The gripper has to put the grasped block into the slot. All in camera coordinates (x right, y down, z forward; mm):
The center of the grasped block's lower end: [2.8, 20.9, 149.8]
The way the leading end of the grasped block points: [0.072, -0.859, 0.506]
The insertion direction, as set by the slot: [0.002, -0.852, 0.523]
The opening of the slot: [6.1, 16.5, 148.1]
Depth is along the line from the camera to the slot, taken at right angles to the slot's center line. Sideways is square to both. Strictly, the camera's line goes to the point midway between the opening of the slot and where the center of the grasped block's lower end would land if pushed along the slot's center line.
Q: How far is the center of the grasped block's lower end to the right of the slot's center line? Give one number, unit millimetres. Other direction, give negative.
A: -3
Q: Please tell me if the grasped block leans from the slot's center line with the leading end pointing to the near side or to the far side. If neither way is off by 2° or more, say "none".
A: none
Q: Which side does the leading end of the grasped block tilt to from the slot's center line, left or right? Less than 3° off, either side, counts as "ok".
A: Right
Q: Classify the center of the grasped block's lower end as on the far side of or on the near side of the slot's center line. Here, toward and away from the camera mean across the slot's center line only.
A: Far side
